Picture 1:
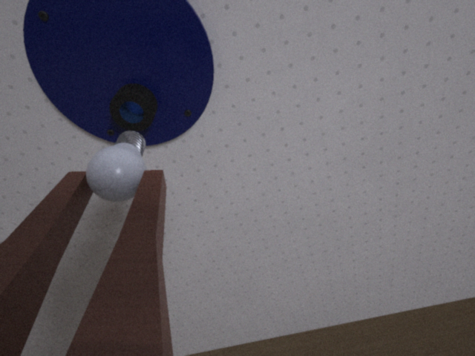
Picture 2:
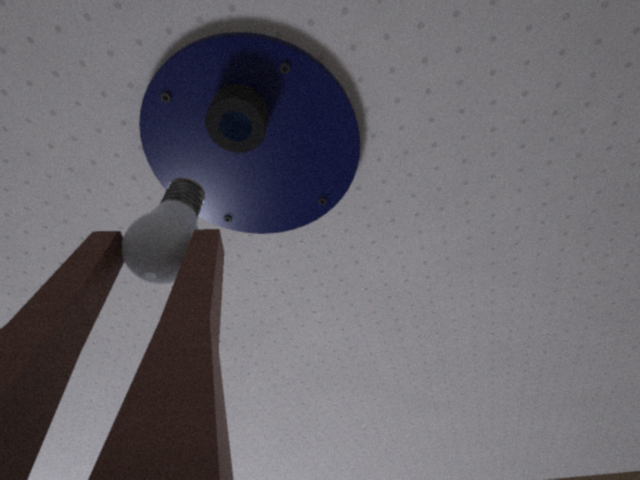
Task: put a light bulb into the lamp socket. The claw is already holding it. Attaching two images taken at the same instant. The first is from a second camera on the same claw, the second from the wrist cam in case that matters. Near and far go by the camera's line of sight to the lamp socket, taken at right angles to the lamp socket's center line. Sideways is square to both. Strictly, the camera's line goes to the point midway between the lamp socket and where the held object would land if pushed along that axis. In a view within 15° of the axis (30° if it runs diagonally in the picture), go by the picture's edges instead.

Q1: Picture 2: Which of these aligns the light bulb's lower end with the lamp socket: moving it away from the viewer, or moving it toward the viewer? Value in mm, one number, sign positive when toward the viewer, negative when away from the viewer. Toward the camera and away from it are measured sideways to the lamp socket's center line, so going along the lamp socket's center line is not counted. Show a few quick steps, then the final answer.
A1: Picture 2: leading end at [187, 191], lamp socket at [235, 126]
Picture 1: leading end at [132, 142], lamp socket at [131, 112]
Let g be the gap along the axis, d the offset away from picture 2's camera, and s the offset to the right in picture 2
s ≈ -7.3 mm
In picture 2 it looks 24.8 mm out along the axis: 0.47 g + 0.88 d + 0.04 s = 24.8
In picture 1 it looks 11.3 mm out along the axis: 0.48 g - 0.86 d + 0.14 s = 11.3
Solving: g = 39.2 mm, d = 7.6 mm
Final answer: 7.6

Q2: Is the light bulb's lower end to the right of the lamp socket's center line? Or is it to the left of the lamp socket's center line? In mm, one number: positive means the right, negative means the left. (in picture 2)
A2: -7.3

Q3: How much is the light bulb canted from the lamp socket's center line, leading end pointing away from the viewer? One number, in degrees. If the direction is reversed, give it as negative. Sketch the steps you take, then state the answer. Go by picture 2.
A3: Leading end at [187, 191]
30 mm back along its center line: [157, 260]
If it were straight, that would be at [159, 256]
The difference has a component of 4.9 px away from the viewer
At about 2.47 px/mm, that's 4.9 / 2.47 = 2.0 mm
Its tail end leans asin(2.0 / 30) = 4° that way, so its leading end points toward the viewer
Final answer: -4

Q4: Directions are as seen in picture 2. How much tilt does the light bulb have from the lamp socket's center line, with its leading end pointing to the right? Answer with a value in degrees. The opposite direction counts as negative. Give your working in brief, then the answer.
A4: Leading end at [187, 191]
30 mm back along its center line: [157, 260]
If it were straight, that would be at [159, 256]
The difference has a component of 0.6 px to the left
At about 3.99 px/mm, that's 0.6 / 3.99 = 0.2 mm
Its tail end leans asin(0.2 / 30) = 0° that way
Final answer: 0

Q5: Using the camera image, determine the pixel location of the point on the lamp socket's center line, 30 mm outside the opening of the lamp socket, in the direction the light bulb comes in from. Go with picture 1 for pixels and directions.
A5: [116, 139]

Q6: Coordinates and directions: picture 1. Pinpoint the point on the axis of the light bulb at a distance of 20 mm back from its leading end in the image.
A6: [121, 166]

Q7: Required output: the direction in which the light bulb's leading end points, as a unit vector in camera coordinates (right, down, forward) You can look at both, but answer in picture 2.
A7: [0.03, -0.71, 0.70]

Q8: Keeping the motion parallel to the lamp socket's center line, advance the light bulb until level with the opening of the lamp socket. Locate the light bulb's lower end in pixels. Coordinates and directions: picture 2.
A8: [211, 134]

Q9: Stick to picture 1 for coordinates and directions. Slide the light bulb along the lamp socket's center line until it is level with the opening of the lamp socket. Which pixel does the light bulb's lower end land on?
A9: [148, 106]

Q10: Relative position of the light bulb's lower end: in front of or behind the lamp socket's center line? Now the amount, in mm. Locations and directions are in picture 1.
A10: in front, 8.4 mm
